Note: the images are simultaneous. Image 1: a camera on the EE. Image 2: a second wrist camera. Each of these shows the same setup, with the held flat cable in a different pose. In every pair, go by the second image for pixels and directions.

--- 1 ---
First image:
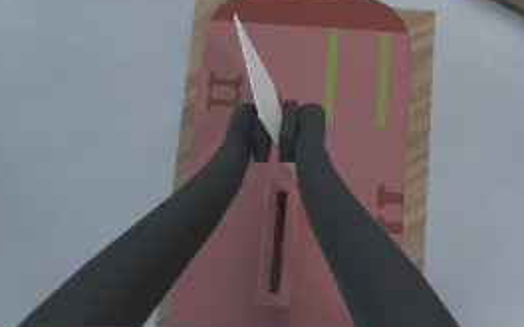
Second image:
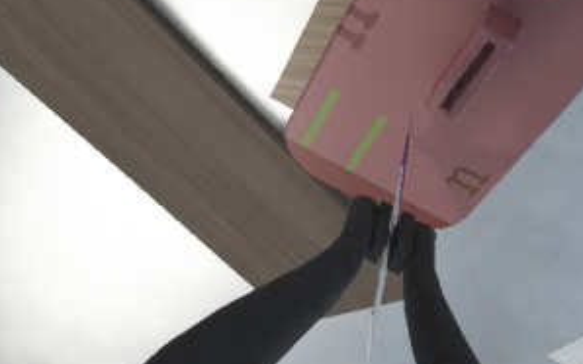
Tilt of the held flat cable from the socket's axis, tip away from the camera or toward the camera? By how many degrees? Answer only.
Toward, 4°
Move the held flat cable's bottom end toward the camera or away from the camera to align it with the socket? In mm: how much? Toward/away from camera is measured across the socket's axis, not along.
Toward, 14 mm
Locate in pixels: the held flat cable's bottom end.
[409, 145]
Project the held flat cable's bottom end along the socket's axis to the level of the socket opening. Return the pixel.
[418, 122]

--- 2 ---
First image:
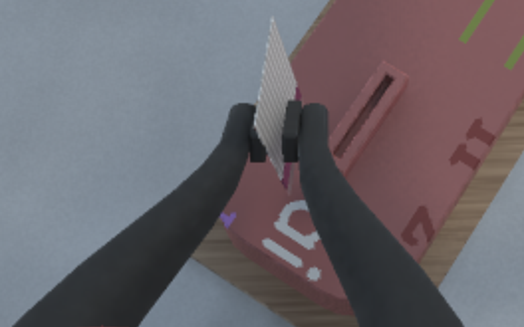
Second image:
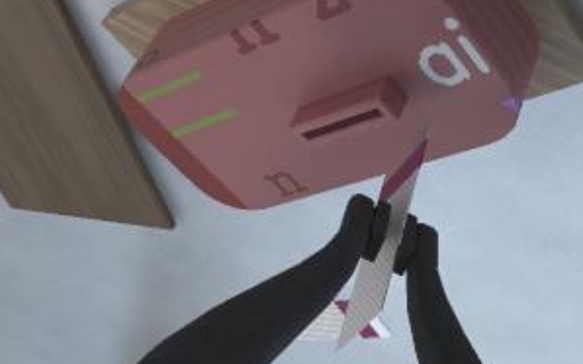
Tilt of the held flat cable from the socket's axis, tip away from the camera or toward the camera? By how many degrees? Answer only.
Toward, 1°
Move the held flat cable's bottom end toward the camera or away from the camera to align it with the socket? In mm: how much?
Away, 7 mm
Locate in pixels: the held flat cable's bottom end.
[408, 146]
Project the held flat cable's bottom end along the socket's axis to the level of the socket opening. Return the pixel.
[415, 130]

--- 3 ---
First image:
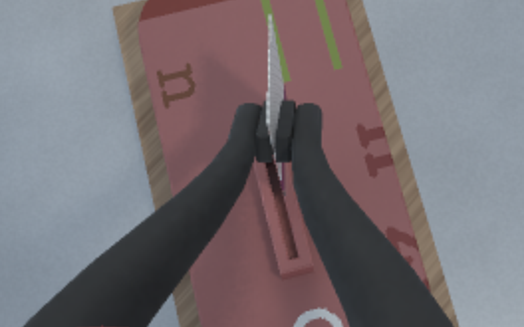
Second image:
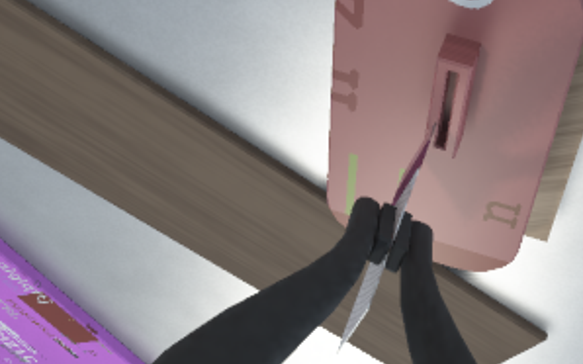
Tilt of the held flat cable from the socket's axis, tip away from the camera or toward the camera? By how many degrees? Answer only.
Toward, 1°
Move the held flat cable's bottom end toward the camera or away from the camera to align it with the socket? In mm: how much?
Toward, 10 mm
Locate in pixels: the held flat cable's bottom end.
[418, 150]
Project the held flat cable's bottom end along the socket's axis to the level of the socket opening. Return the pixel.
[421, 144]

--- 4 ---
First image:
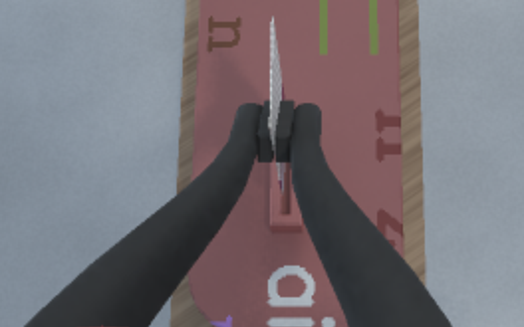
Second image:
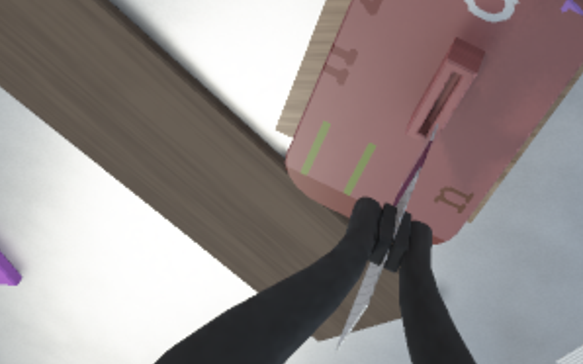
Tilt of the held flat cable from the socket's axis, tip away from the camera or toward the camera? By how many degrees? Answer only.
0°
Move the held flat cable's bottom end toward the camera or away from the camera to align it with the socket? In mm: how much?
0 mm
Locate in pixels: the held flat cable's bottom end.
[420, 152]
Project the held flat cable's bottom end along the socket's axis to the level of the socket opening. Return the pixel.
[438, 106]
